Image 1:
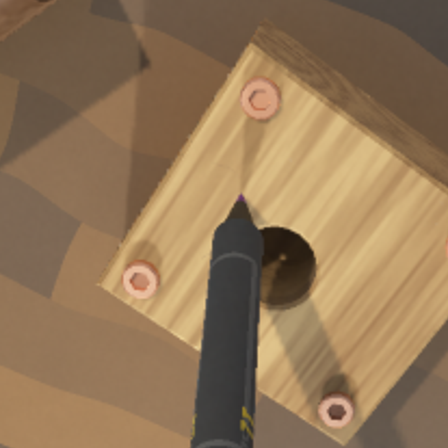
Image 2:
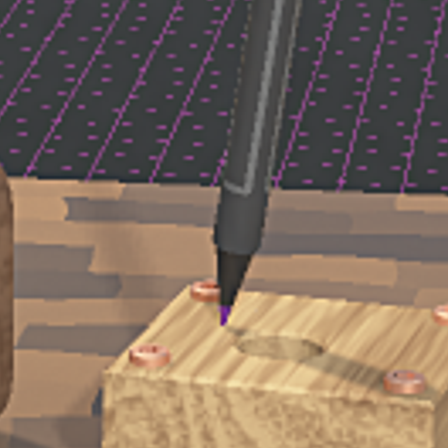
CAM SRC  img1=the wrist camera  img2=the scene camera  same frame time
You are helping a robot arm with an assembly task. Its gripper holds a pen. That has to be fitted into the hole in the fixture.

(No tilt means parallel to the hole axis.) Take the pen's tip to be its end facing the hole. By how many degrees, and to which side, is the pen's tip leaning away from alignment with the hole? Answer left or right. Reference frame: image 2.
7.2 degrees, left
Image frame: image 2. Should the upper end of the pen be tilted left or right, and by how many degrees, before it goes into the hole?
Left, 7.2 degrees
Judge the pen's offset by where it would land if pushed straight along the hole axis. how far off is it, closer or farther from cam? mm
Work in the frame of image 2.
farther, 8.9 mm
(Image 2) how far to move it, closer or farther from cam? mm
closer, 8.9 mm
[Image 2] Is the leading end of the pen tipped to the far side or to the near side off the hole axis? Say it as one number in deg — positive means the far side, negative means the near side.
+9.8
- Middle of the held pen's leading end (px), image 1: (241, 196)
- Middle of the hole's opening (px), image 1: (275, 267)
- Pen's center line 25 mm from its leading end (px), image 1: (234, 280)
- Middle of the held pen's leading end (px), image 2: (222, 324)
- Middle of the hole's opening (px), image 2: (281, 345)
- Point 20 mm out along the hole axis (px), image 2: (284, 216)
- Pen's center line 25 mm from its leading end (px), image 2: (247, 177)
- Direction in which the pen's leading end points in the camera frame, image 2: [-0.15, 0.85, 0.51]
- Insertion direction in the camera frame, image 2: [-0.02, 0.93, 0.35]
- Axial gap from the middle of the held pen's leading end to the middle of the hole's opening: 0.0002 m
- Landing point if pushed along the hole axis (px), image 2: (222, 325)
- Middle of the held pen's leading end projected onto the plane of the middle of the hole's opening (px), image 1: (241, 195)
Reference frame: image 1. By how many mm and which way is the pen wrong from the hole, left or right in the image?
8.3 mm left
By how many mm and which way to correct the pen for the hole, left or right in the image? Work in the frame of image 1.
8.3 mm right
